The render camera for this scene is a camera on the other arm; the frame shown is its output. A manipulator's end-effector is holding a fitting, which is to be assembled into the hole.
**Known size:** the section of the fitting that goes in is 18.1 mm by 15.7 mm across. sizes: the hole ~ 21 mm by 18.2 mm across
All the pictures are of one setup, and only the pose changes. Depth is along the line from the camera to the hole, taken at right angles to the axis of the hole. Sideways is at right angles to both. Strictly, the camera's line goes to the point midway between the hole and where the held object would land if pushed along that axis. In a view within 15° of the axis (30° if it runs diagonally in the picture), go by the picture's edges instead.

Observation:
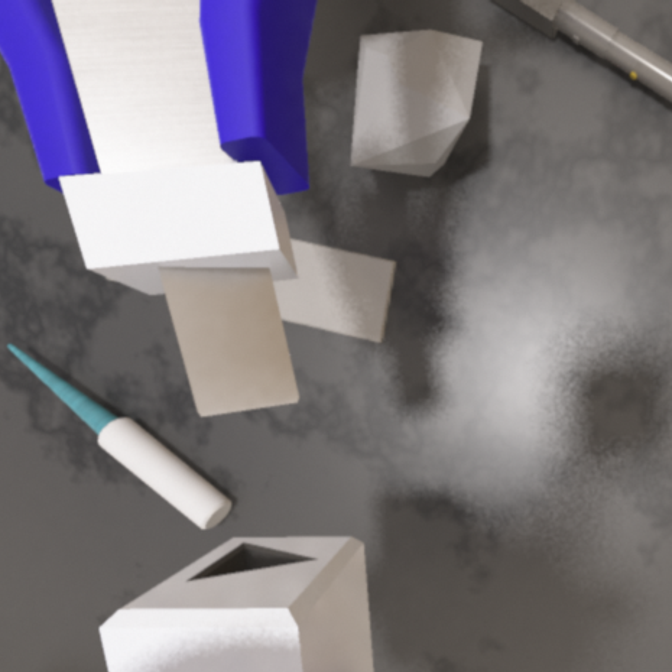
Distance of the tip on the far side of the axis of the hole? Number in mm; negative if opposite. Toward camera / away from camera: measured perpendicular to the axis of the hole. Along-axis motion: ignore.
-1.0
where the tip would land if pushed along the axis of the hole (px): (262, 559)

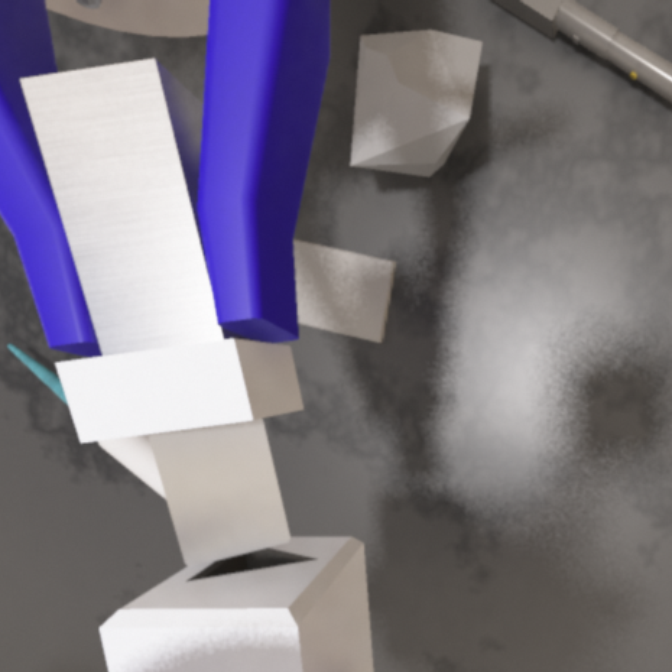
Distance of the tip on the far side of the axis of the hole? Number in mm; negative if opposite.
-4.2
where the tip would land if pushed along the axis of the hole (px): (240, 567)

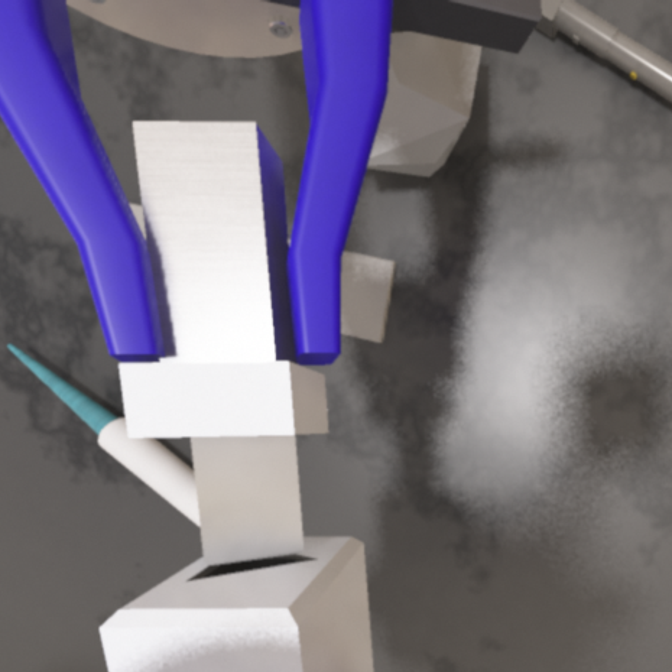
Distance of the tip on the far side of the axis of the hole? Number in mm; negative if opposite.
+0.5
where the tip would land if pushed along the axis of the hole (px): (252, 558)

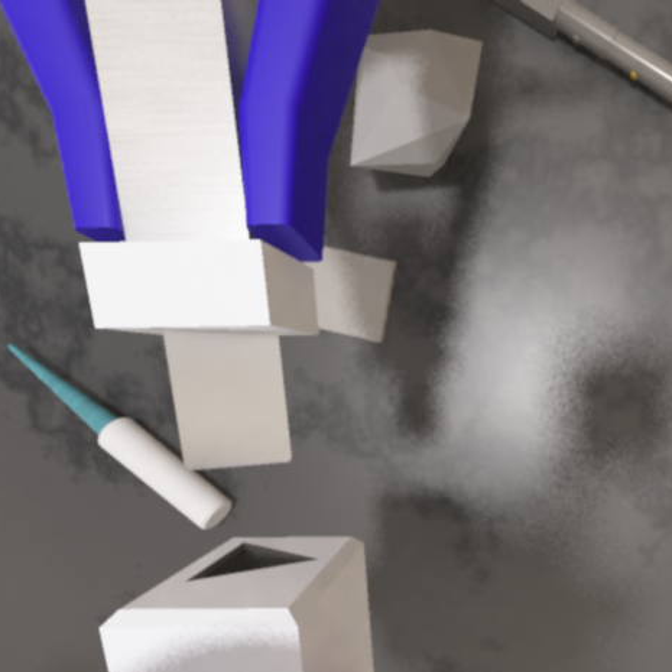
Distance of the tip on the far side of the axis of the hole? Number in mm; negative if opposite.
0.0
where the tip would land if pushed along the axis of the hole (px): (251, 559)

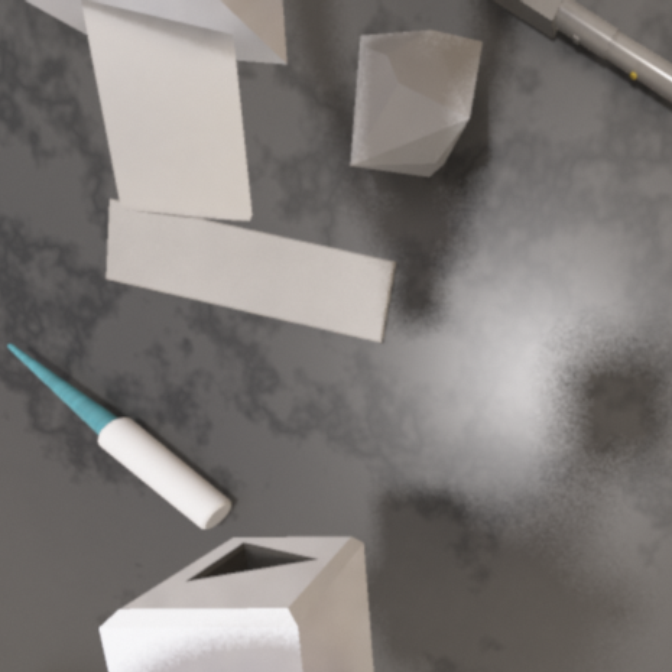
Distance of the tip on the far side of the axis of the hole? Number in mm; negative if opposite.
-5.2
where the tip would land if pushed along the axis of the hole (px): (237, 569)

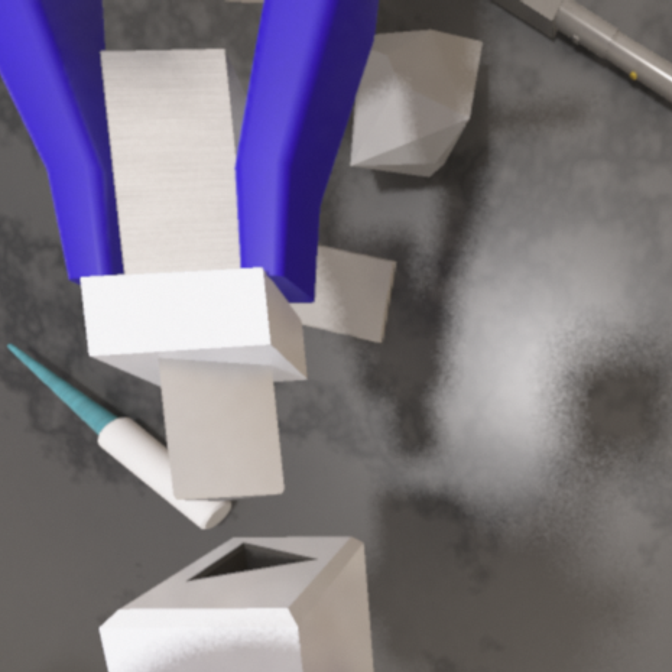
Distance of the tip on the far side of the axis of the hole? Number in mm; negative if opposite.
-5.1
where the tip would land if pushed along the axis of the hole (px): (236, 569)

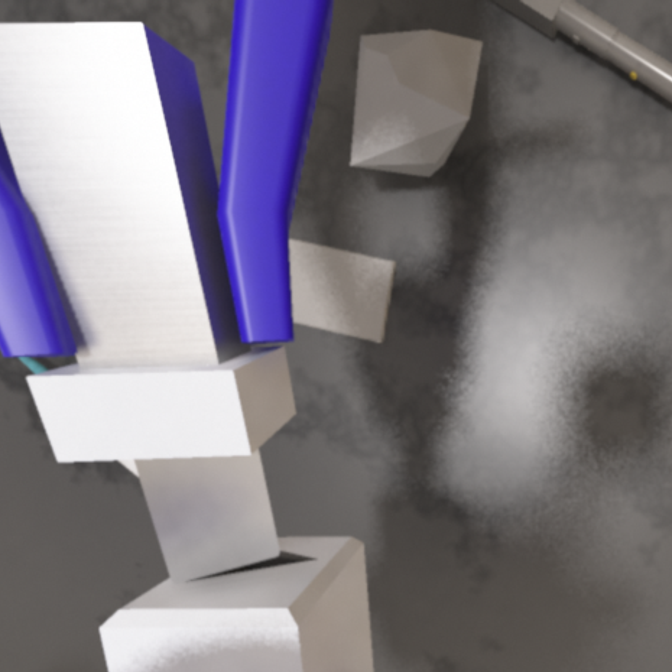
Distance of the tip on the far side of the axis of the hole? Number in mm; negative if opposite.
-6.4
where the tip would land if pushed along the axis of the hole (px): (226, 573)

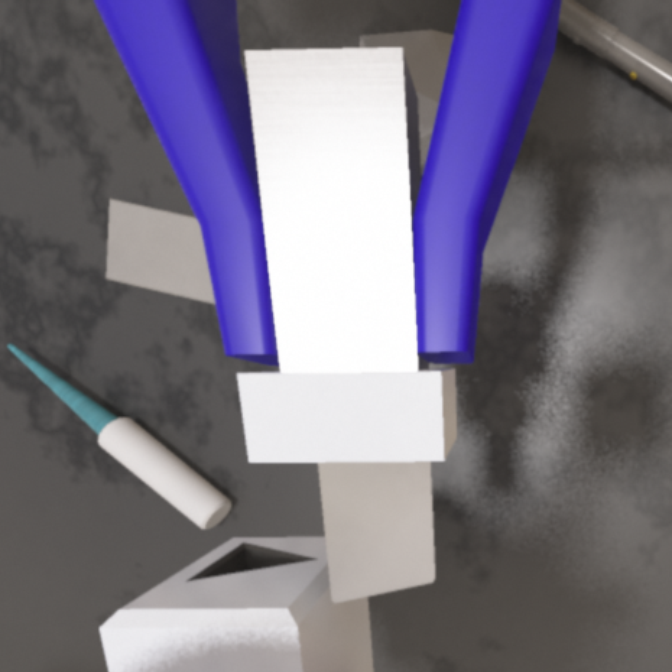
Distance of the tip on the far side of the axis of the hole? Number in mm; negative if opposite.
-22.8
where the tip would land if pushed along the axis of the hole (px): (376, 584)
